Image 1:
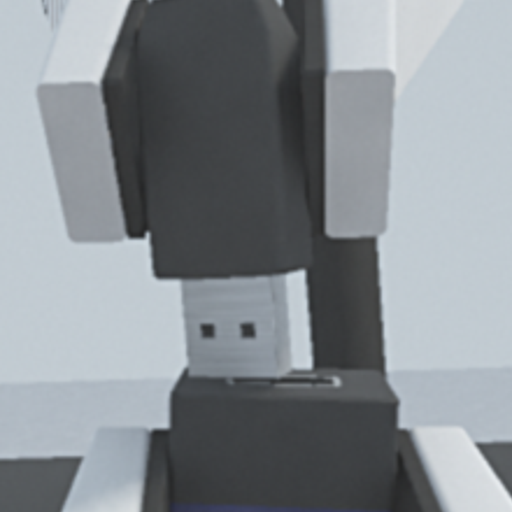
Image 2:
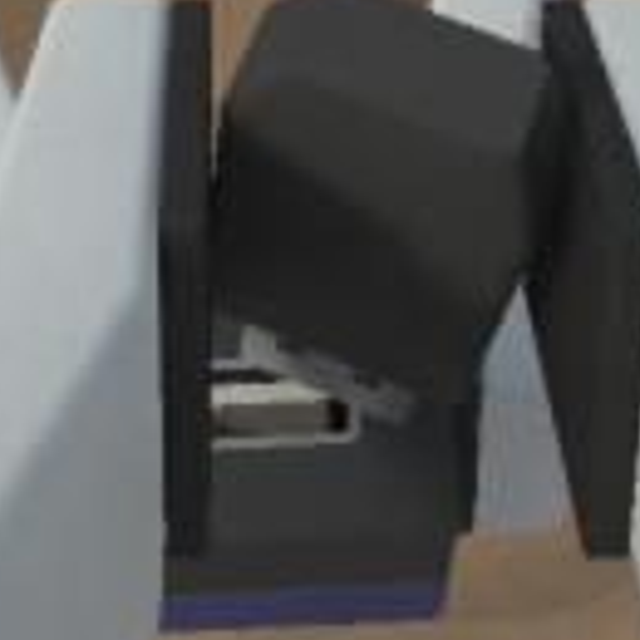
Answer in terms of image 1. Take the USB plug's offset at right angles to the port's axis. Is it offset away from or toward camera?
Toward
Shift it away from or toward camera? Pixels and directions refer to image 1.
Away
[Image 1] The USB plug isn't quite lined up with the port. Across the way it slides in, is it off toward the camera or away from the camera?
toward
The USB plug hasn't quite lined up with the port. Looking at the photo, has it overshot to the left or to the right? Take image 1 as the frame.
It has overshot to the left.
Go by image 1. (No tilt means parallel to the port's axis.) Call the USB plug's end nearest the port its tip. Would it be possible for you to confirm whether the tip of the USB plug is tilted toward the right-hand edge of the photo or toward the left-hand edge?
It is tilted toward the right-hand edge.
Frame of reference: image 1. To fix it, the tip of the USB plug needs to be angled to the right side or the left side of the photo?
It needs to be angled to the left side.
